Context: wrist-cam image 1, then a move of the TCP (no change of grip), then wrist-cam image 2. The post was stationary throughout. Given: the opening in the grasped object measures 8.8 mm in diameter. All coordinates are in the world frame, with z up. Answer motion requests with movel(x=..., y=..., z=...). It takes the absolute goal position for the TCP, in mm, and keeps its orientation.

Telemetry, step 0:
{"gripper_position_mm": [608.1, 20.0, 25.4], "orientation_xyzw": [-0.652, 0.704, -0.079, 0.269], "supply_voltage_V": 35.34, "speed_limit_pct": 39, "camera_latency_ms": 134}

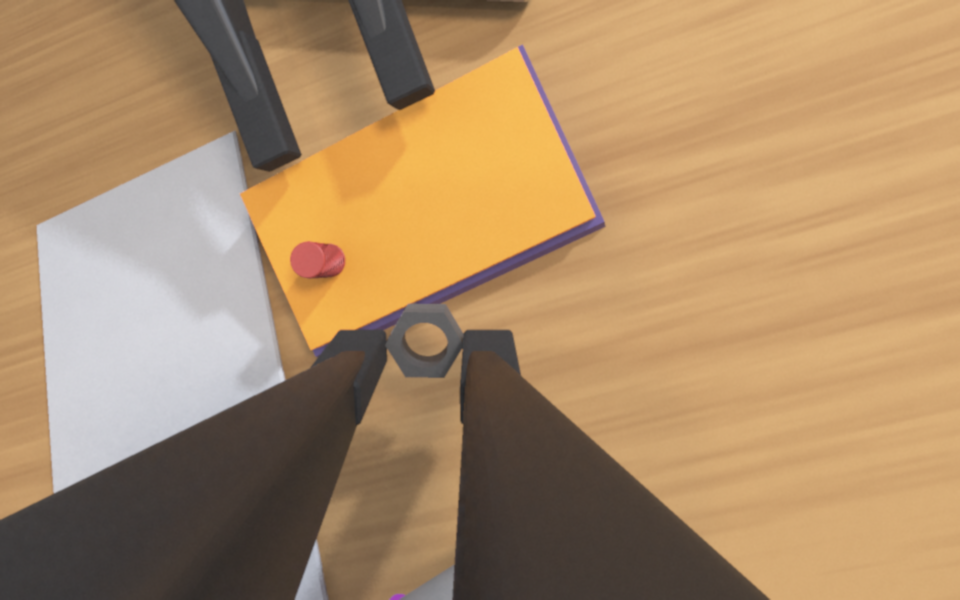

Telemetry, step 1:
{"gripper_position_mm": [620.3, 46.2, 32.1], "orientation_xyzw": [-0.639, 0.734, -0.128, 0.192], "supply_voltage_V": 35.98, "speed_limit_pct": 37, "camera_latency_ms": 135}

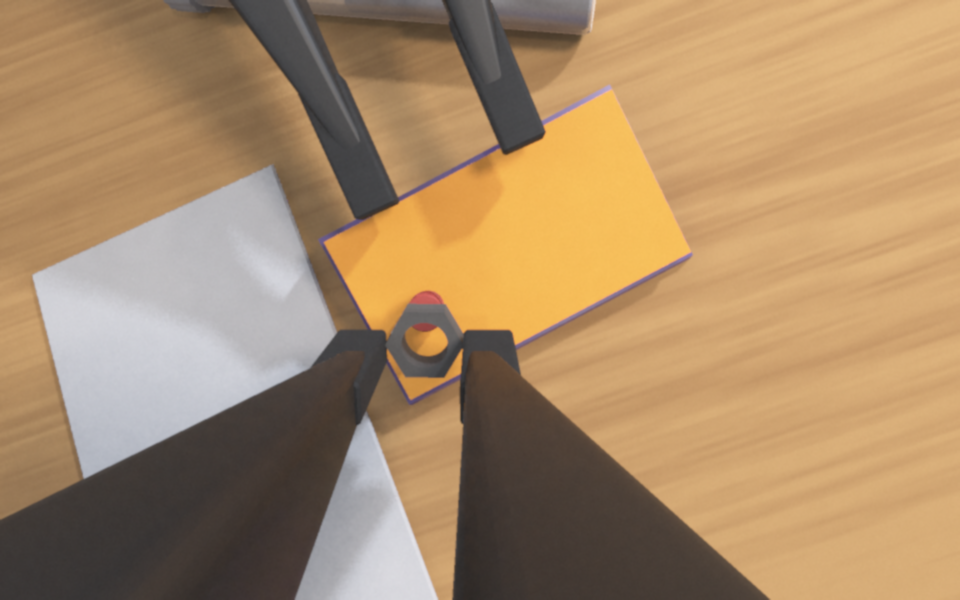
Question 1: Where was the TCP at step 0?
[608.1, 20.0, 25.4]
